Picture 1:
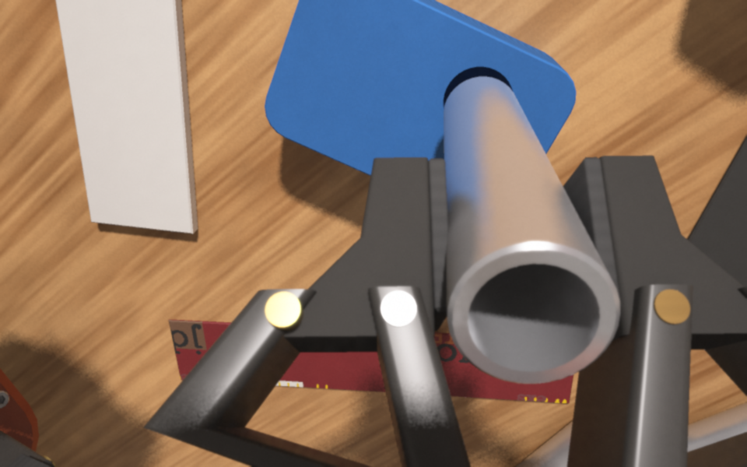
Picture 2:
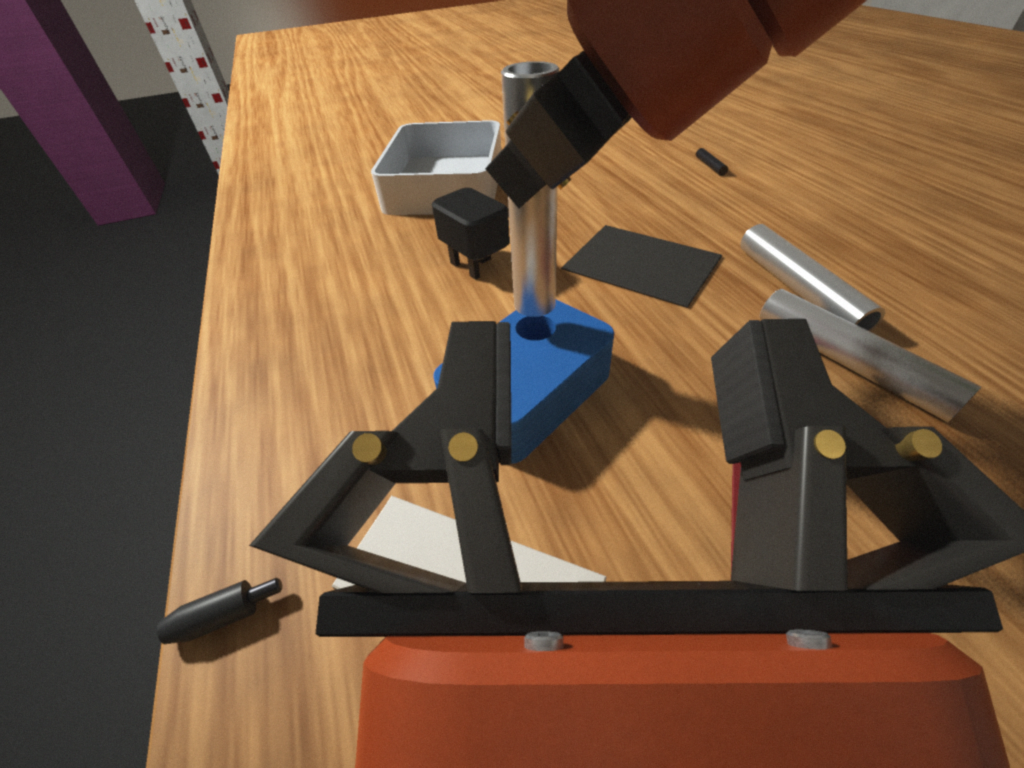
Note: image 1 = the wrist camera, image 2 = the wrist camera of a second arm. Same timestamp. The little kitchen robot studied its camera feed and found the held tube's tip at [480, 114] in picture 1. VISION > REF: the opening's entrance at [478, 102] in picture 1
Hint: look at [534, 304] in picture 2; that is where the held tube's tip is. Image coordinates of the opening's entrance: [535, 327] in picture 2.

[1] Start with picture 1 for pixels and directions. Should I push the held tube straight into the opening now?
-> Yes. It's lined up and straight, so push it straight in.
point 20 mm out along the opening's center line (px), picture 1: [482, 120]
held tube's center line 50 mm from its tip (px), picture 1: [498, 183]
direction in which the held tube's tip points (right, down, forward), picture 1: [0.10, -0.43, 0.90]
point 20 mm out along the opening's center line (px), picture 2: [534, 293]
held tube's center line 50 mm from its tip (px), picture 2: [532, 199]
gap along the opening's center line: 14.0 mm
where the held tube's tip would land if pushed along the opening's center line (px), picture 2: [535, 327]
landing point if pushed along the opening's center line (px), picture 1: [478, 102]
